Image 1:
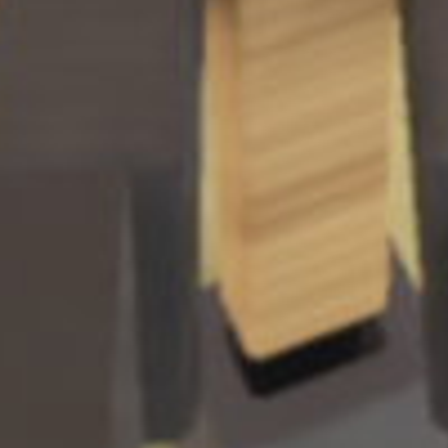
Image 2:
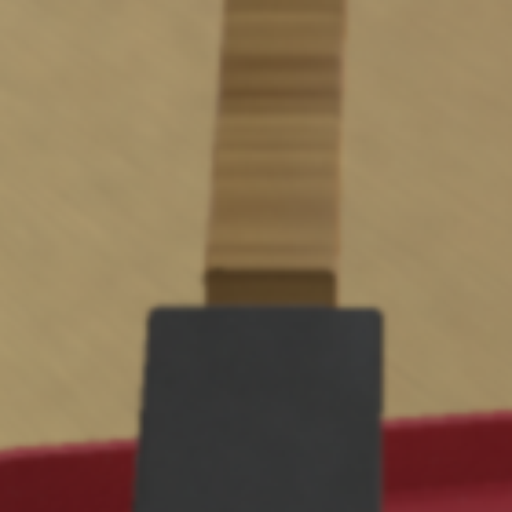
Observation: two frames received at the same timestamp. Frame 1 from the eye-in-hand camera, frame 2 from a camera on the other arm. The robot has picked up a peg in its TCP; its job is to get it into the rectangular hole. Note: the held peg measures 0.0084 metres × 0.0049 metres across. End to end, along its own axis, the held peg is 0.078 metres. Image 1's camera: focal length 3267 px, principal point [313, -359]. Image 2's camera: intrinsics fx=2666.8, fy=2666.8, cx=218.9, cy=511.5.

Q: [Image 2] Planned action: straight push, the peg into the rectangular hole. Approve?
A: Yes. It's lined up and straight, so push it straight in.
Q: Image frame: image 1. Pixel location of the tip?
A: [303, 294]
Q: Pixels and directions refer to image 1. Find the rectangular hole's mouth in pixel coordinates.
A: [305, 337]
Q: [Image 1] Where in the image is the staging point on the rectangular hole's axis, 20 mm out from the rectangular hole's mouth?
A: [301, 174]
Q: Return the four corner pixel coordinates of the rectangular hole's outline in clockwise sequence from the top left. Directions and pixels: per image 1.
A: [218, 326], [356, 272], [392, 348], [253, 404]
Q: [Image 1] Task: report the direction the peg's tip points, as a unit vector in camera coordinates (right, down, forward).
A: [0.00, 0.60, 0.80]
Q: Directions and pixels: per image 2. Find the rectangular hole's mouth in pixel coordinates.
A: [267, 359]
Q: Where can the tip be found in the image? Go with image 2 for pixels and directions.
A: [270, 294]
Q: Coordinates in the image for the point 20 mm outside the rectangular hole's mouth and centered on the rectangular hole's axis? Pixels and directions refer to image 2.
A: [277, 127]
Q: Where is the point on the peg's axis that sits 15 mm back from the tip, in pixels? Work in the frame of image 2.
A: [279, 124]
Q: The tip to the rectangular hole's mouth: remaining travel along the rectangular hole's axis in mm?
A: 5 mm
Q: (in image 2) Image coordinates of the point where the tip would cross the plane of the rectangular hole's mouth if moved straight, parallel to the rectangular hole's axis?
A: [267, 360]
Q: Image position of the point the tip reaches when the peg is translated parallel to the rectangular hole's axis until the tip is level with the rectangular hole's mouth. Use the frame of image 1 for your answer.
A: [304, 336]
